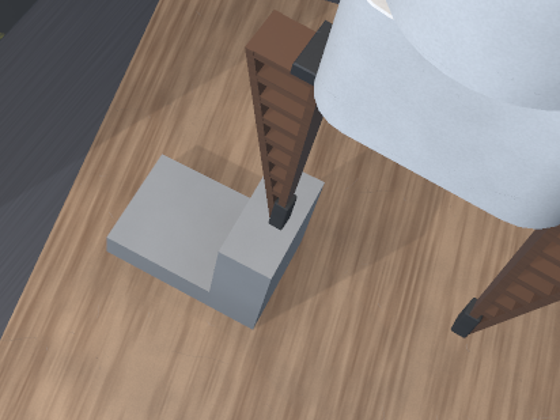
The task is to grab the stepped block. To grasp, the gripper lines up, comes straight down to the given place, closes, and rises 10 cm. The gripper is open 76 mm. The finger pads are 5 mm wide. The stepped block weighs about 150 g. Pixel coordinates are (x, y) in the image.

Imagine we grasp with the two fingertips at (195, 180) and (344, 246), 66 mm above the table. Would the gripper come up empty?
Yes
